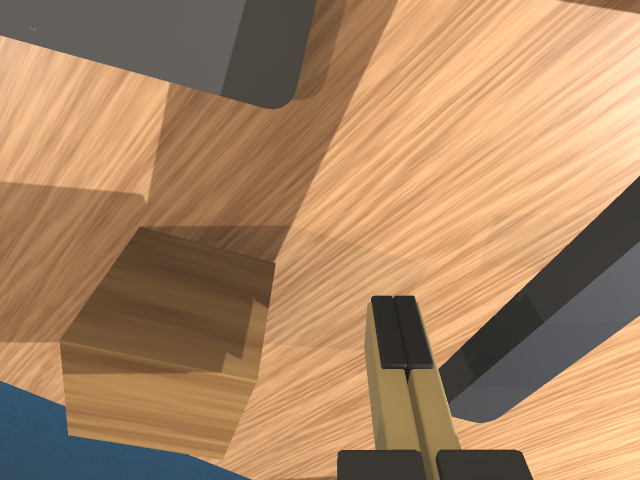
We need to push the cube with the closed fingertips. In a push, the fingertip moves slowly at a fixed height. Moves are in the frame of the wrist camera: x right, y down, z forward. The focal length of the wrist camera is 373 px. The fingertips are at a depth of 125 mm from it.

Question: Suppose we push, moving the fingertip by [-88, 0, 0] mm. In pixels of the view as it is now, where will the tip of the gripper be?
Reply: [127, 321]

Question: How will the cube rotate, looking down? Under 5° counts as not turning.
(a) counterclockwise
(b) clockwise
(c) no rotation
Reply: a

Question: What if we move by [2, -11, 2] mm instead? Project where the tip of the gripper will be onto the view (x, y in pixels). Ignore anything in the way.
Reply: [393, 290]

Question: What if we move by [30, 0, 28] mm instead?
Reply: [448, 307]

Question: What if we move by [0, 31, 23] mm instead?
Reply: [378, 388]

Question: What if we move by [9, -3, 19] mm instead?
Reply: [403, 302]

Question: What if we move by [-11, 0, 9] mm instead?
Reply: [355, 316]
